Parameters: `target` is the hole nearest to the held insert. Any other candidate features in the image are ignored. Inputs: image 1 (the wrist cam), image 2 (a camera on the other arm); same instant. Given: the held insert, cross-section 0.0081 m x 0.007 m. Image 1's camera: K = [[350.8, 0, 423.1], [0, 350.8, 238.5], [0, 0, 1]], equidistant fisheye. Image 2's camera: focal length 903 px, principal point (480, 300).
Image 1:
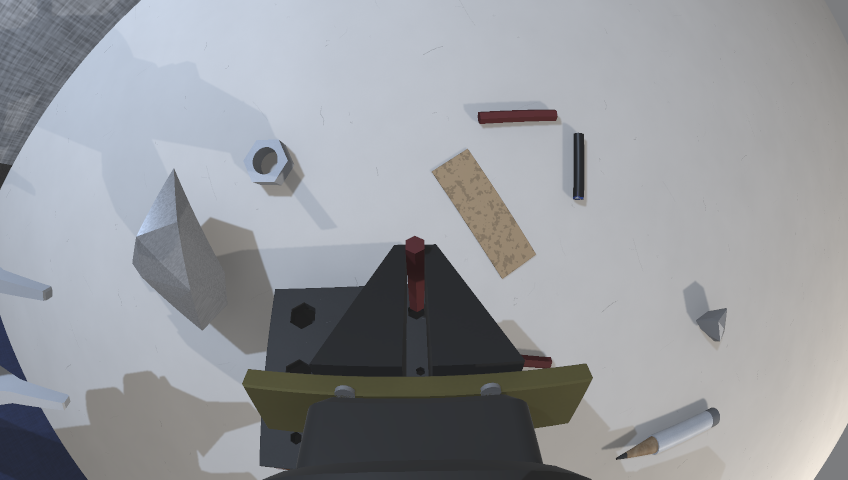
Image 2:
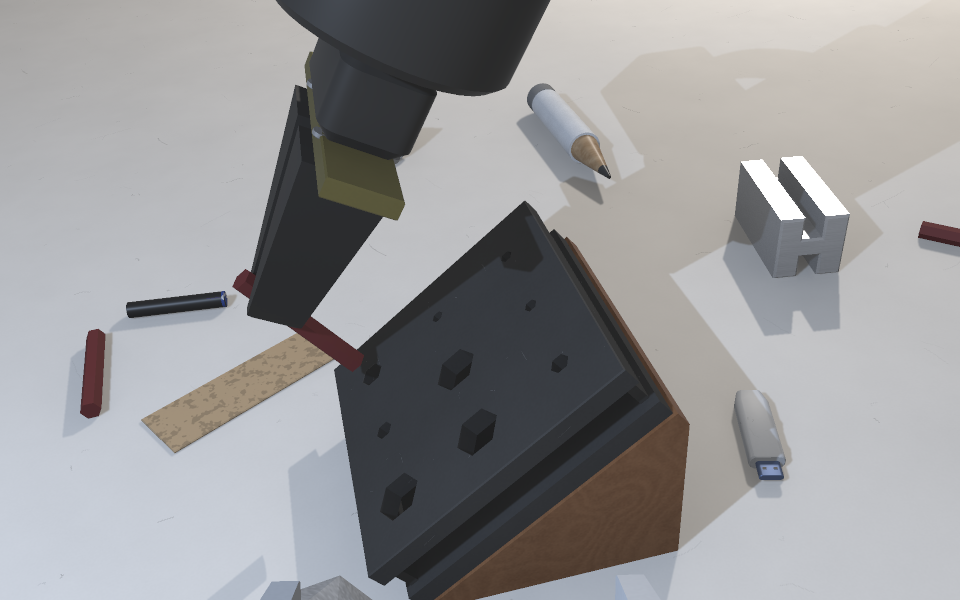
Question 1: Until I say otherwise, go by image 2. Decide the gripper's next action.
Turn the held insert 3° anticlockwise, as seen from its back end. Then slide it straight in.
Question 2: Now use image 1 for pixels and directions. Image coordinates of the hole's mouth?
(416, 311)
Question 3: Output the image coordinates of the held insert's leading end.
(416, 304)
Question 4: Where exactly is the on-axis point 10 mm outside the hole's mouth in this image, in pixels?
(415, 302)
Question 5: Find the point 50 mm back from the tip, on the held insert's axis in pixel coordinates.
(414, 247)
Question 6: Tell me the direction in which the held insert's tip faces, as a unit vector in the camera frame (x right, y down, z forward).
[0.00, 0.58, 0.81]
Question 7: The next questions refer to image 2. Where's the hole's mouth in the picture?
(371, 374)
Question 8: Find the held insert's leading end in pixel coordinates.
(355, 362)
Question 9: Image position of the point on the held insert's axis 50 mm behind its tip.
(245, 282)
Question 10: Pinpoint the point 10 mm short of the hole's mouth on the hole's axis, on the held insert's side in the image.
(351, 359)
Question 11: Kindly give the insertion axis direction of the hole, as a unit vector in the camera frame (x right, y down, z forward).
[0.64, 0.54, 0.55]
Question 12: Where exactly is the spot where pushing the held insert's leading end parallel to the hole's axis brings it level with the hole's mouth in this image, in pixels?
(371, 373)
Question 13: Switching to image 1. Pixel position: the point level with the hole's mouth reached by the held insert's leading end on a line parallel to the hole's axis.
(417, 311)
